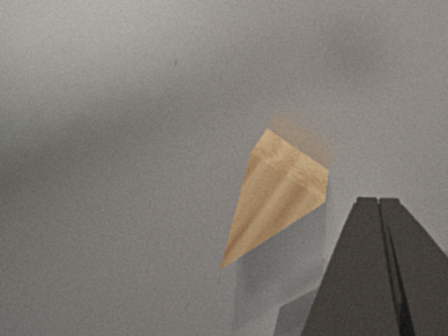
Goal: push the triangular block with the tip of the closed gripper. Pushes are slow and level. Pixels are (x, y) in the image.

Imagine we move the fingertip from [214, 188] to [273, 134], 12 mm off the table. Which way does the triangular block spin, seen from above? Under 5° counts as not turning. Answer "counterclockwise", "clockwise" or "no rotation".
clockwise
